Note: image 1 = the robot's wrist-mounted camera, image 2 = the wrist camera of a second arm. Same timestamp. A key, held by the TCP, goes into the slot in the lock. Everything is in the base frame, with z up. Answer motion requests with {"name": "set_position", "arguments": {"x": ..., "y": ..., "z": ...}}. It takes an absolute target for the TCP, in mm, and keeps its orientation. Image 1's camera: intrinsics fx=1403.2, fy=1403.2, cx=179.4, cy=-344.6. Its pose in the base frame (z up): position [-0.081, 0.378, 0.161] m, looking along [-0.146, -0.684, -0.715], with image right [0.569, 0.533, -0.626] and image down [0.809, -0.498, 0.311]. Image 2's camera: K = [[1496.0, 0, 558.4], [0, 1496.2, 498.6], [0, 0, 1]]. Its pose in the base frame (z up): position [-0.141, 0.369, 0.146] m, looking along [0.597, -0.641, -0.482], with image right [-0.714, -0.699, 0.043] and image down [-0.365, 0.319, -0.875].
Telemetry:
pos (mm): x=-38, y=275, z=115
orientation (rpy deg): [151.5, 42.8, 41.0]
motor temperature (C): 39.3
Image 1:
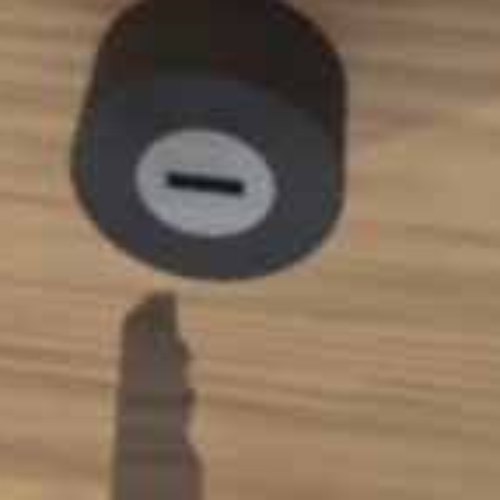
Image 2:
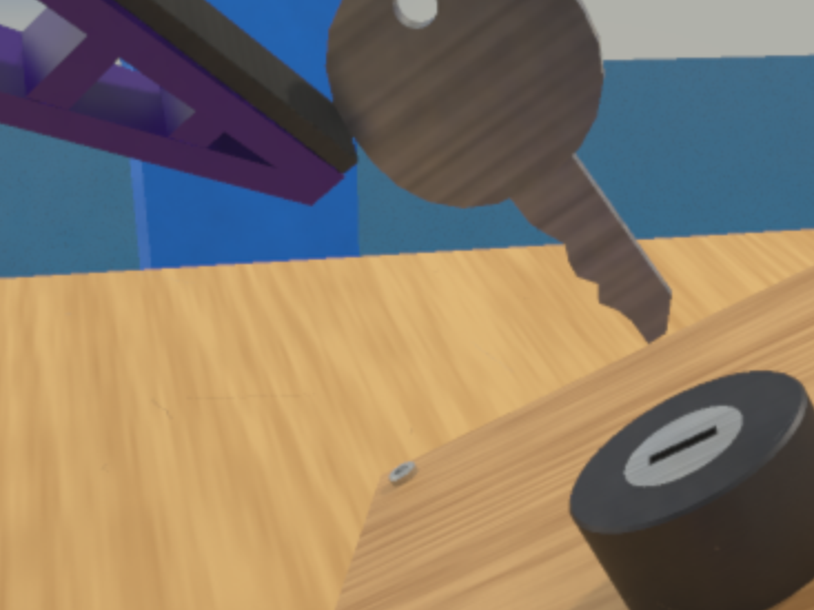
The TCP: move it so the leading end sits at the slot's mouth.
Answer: {"name": "set_position", "arguments": {"x": -43, "y": 276, "z": 105}}
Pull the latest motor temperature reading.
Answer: 39.3 C
